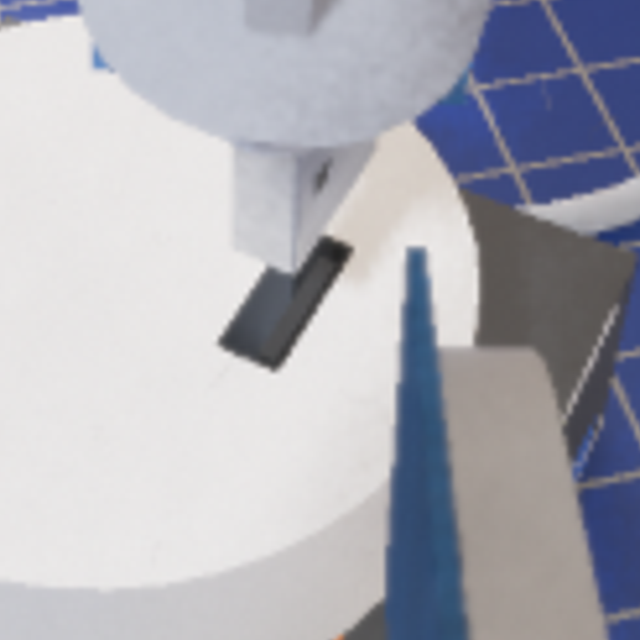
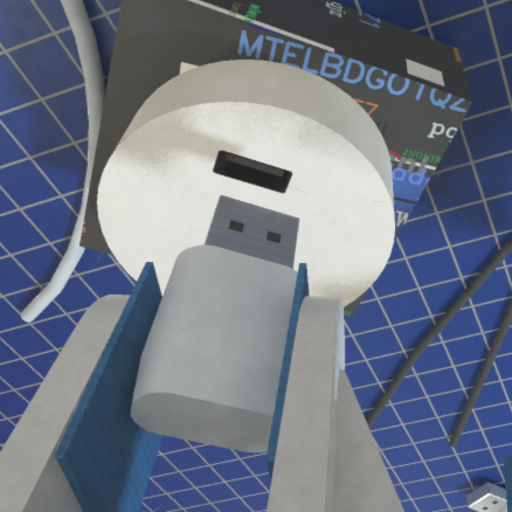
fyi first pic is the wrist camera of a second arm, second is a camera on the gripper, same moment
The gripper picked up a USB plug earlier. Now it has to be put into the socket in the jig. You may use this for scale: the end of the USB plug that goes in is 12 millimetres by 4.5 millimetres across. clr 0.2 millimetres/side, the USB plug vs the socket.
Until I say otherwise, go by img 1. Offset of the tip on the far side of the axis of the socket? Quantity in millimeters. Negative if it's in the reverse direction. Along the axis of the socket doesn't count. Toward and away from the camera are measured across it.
-3
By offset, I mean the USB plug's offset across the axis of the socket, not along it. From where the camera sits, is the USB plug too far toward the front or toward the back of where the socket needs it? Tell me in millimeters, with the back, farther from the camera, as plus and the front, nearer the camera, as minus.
-3 mm
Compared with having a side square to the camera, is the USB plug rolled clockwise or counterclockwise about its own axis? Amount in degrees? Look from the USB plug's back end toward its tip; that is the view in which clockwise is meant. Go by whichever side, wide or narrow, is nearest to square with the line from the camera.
25.1° clockwise
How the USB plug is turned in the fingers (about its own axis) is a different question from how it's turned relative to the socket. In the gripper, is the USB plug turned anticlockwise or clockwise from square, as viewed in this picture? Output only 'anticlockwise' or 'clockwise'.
clockwise
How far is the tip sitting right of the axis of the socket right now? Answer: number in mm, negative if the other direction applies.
+1
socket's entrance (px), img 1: (287, 295)
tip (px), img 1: (305, 200)
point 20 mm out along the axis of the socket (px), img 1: (293, 86)
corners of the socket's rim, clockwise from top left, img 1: (295, 221), (357, 246), (278, 374), (213, 346)
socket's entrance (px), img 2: (252, 172)
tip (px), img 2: (256, 216)
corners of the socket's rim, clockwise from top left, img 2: (219, 149), (293, 172), (284, 194), (211, 172)
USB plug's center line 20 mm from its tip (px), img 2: (232, 324)
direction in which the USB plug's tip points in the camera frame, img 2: [-0.01, -0.57, 0.82]
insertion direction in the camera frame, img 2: [-0.01, -0.57, 0.82]
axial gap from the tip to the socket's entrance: 13 mm
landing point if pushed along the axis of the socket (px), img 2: (268, 166)
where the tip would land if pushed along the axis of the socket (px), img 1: (300, 326)
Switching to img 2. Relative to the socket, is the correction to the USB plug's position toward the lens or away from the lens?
Away from the lens
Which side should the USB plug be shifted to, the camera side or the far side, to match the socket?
The far side, 2 mm.
